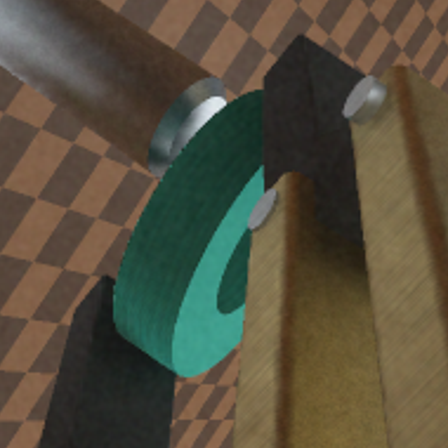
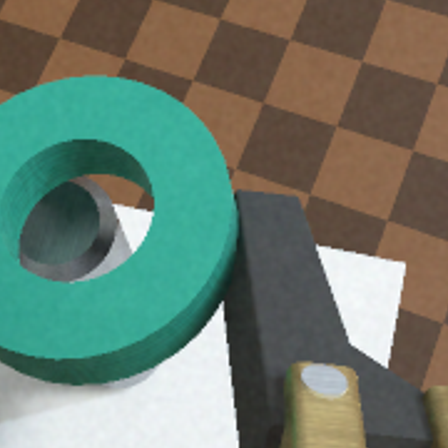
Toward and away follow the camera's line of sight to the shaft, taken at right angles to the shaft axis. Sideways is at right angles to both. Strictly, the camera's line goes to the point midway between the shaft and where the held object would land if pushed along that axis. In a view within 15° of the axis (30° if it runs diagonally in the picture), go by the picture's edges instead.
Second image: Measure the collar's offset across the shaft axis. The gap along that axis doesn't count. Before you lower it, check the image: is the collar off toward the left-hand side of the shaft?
No

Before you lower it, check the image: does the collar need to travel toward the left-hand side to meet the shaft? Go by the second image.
Yes

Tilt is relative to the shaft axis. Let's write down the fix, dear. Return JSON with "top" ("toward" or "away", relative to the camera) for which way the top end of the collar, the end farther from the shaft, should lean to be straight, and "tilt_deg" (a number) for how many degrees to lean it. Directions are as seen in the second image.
{"top": "toward", "tilt_deg": 5}

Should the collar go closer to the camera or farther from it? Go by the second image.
Farther

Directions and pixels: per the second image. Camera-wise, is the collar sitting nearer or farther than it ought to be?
nearer

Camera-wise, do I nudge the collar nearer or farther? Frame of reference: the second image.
farther
